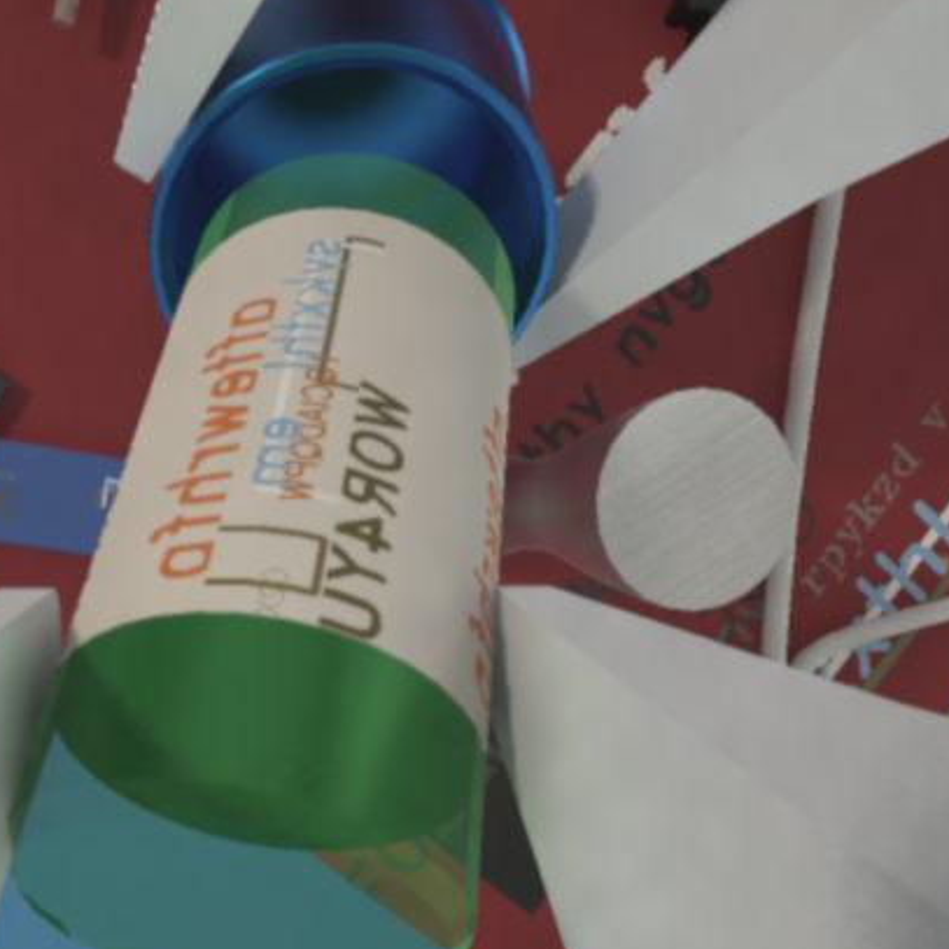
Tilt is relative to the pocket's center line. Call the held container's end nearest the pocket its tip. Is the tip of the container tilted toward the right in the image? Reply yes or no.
yes
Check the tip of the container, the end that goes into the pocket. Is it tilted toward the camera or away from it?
Toward the camera
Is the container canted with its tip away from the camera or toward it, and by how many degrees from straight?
Tip toward the camera, 4°
